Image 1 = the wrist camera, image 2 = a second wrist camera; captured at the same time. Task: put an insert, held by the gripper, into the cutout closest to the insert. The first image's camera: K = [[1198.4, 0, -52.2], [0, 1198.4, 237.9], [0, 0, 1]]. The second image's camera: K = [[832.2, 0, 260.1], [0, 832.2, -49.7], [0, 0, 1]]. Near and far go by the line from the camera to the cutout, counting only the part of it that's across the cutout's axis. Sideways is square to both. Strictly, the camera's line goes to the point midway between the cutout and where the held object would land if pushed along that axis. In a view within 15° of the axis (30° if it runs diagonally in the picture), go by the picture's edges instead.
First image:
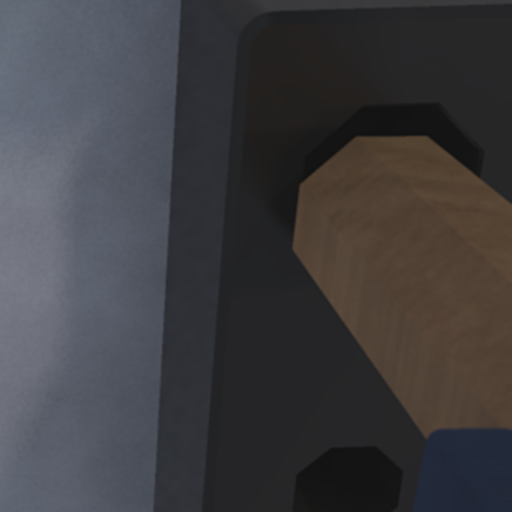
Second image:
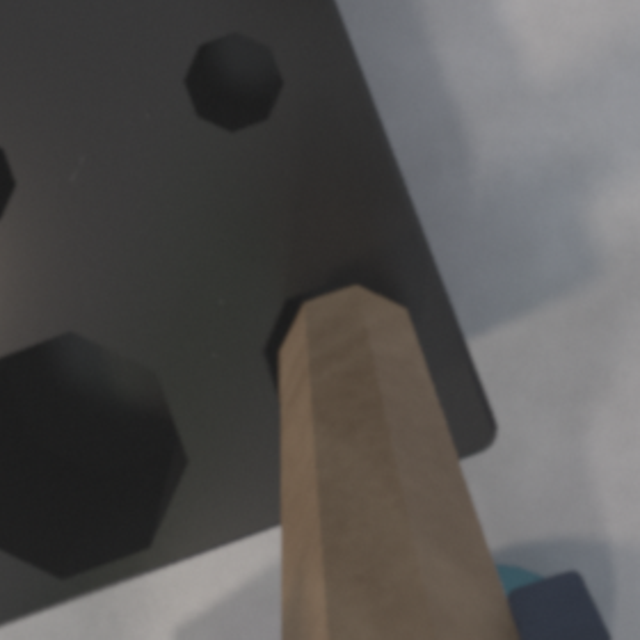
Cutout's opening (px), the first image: [389, 188]
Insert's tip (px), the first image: [379, 216]
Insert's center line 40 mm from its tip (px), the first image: [477, 320]
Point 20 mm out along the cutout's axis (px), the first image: [431, 236]
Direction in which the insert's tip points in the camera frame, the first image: [-0.01, -0.39, 0.92]
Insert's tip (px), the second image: [352, 356]
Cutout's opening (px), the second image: [336, 355]
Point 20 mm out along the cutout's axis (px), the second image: [342, 401]
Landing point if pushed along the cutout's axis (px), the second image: [349, 341]
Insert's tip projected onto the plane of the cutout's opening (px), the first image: [365, 199]
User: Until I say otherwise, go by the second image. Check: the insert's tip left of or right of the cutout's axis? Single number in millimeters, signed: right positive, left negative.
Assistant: 3.4
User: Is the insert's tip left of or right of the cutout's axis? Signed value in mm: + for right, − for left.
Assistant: 3.4
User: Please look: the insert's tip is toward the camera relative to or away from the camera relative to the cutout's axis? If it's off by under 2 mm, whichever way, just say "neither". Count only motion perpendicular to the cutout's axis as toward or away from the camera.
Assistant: Toward
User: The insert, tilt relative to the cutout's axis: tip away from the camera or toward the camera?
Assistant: Toward
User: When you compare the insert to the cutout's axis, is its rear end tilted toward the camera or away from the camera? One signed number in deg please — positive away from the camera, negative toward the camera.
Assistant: 2
